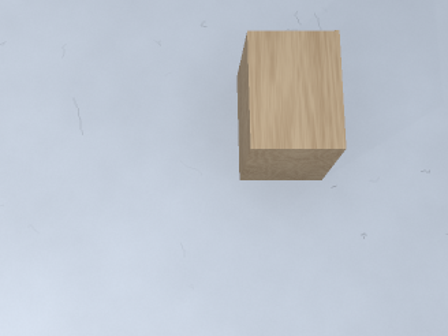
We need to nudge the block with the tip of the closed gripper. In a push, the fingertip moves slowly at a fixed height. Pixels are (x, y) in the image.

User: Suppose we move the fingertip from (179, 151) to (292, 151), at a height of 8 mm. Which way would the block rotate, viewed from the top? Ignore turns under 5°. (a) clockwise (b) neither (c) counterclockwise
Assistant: c
